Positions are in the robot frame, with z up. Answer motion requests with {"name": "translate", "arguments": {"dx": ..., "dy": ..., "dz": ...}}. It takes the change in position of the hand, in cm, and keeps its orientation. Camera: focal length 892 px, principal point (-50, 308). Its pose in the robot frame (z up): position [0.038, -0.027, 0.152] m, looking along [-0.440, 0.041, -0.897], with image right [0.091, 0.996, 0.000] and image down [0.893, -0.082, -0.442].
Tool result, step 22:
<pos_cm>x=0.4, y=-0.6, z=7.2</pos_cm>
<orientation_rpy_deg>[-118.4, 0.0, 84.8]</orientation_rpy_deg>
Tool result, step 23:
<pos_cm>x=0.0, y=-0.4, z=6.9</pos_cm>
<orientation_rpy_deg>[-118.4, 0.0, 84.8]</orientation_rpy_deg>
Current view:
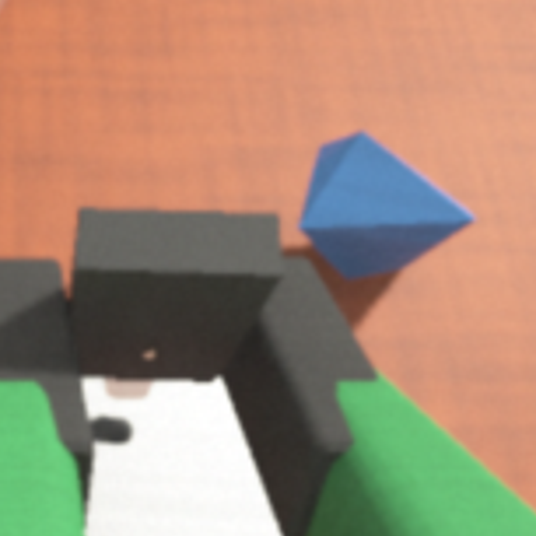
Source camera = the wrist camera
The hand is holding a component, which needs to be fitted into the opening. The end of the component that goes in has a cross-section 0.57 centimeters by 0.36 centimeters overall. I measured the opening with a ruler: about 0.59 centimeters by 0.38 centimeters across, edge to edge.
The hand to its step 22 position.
{"name": "translate", "arguments": {"dx": 0.4, "dy": -0.2, "dz": 0.3}}

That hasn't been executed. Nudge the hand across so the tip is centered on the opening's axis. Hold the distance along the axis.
{"name": "translate", "arguments": {"dx": -0.1, "dy": 0.1, "dz": 0.0}}
